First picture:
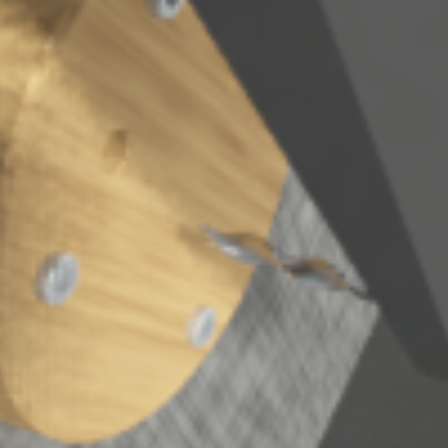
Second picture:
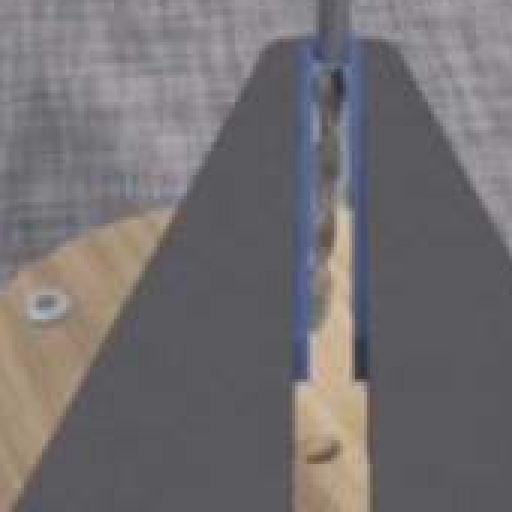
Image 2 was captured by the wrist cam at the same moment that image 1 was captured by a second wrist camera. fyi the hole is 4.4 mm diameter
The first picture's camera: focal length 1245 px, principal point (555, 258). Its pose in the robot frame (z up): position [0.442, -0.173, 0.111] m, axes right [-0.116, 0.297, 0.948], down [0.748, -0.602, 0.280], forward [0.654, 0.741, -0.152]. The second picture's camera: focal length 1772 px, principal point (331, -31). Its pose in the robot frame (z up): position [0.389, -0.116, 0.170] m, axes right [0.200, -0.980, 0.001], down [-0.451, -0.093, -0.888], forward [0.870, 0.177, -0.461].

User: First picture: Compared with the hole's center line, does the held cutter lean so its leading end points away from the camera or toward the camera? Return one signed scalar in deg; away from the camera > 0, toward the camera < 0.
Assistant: 2
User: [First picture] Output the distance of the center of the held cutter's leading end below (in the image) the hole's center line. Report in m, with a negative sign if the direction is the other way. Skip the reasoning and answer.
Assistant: 0.005
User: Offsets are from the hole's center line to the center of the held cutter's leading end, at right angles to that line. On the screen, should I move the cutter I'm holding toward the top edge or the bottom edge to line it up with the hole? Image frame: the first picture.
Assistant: top
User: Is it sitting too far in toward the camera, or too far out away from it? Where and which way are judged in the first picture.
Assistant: Too far out away from it
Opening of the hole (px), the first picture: (116, 152)
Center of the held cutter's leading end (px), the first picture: (203, 232)
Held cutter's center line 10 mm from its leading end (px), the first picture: (289, 263)
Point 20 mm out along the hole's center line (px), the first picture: (302, 207)
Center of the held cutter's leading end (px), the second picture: (316, 323)
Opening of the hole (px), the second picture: (318, 446)
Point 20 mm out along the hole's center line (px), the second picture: (317, 283)
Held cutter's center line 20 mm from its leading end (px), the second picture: (325, 158)
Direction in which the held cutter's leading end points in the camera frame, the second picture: [-0.05, 0.89, 0.46]
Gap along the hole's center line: 0.008 m
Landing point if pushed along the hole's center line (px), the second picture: (316, 381)
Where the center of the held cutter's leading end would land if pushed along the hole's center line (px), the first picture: (138, 212)
